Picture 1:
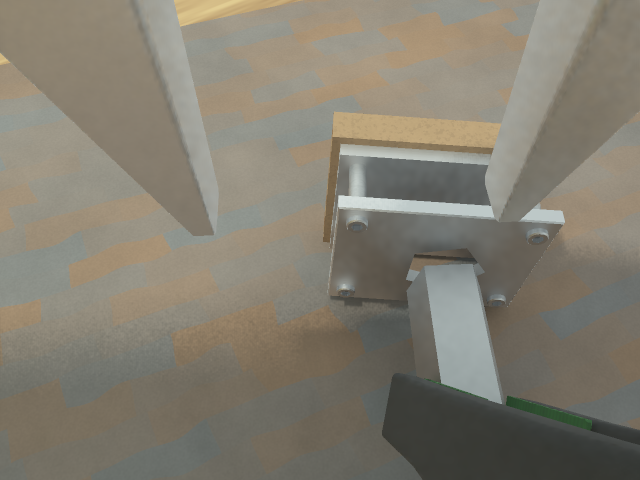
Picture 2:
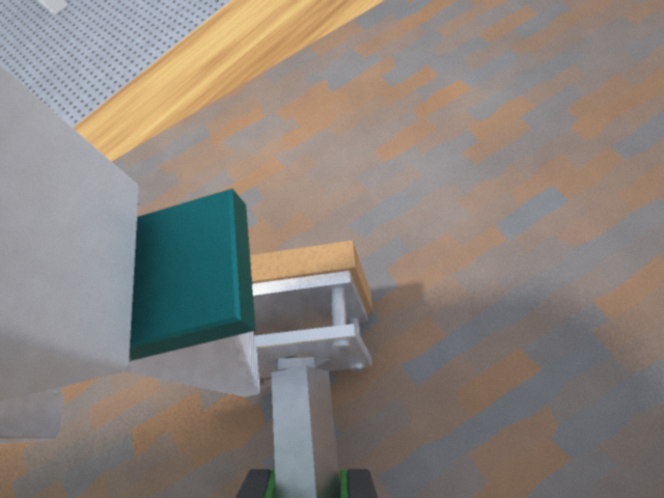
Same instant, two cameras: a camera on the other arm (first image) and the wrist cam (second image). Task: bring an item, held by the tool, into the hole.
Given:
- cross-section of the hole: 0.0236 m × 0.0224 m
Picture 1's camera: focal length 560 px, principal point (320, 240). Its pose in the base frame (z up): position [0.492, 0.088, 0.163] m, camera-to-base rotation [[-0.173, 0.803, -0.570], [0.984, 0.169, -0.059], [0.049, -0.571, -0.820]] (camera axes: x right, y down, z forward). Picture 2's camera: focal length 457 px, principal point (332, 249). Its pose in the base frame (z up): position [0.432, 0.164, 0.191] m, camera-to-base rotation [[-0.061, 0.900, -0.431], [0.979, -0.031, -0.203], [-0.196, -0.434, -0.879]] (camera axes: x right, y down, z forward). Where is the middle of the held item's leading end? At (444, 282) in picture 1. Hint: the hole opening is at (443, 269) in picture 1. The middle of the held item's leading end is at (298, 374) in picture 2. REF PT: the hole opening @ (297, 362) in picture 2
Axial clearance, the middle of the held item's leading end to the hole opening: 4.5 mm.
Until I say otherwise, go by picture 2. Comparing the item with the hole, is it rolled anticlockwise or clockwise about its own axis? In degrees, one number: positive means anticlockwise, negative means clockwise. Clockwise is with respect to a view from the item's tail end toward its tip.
-11

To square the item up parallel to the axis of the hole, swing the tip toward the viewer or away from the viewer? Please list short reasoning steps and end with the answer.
If it were straight, the item would be seen about 78° from end-on
It's seen about 75° from end-on
Its tail end leans 78 - 75 = 3° toward the viewer, so its tip points away from the viewer
Final answer: toward

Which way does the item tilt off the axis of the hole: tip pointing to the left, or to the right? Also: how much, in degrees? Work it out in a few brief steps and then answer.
Tip at (298, 374)
30 mm back along its center line: (304, 462)
If it were straight, that would be at (300, 463)
The difference has a component of 3.5 px to the right
At about 2.93 px/mm, that's 3.5 / 2.93 = 1.2 mm
Its tail end leans asin(1.2 / 30) = 2° that way, so its tip points to the left
Final answer: left, 2°
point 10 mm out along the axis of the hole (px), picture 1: (446, 298)
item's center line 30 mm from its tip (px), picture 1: (460, 379)
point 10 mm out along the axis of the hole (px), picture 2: (298, 389)
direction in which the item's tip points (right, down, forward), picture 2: [-0.10, -0.86, 0.50]
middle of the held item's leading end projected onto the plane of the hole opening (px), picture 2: (297, 362)
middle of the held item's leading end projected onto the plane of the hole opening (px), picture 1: (443, 269)

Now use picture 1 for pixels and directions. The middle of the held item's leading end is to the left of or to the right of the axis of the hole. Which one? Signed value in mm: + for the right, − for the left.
-0.1
